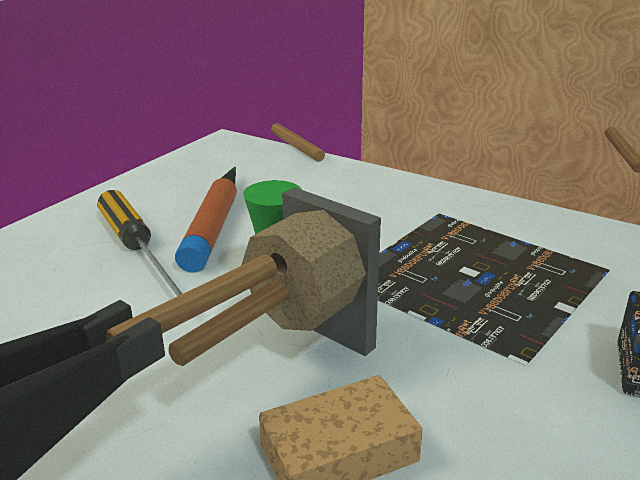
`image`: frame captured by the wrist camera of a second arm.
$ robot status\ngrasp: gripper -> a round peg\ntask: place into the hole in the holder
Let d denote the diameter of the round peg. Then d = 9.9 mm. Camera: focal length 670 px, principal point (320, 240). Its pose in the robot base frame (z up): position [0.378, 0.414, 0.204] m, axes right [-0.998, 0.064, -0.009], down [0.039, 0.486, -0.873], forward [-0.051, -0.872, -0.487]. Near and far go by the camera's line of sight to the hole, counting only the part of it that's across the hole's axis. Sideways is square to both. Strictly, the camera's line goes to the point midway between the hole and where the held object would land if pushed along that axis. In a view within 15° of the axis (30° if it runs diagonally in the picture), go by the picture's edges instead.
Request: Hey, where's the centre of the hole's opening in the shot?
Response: (278, 263)

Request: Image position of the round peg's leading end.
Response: (270, 264)

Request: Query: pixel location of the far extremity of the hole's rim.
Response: (272, 267)

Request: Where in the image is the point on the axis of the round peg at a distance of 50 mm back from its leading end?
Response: (172, 313)

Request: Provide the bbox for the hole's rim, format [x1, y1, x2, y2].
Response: [269, 252, 287, 274]

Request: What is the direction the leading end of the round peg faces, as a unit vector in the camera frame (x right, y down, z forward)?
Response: [0.68, -0.34, 0.66]

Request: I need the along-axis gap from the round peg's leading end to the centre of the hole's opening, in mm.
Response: 5 mm

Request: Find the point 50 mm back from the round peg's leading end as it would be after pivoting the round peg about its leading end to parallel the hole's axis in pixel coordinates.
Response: (177, 319)

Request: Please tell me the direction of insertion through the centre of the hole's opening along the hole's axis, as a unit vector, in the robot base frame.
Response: [-0.69, -0.72, 0.00]

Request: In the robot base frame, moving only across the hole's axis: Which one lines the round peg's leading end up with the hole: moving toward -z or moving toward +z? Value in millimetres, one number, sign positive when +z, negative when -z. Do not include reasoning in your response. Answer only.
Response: -2

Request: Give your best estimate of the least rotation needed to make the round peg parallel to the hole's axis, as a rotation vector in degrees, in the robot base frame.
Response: [-1, 1, 3]

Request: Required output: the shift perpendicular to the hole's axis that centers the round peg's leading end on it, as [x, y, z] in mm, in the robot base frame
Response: [-0.1, 0.1, -1.7]

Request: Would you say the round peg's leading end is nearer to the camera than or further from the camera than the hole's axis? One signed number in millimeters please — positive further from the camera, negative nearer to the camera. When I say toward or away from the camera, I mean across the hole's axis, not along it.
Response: -1

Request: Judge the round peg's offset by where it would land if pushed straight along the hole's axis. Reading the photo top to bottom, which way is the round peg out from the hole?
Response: Toward the top

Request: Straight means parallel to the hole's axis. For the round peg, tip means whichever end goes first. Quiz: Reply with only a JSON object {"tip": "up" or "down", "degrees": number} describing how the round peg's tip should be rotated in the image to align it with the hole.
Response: {"tip": "up", "degrees": 3}

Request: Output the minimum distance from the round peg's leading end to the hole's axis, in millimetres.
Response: 2 mm
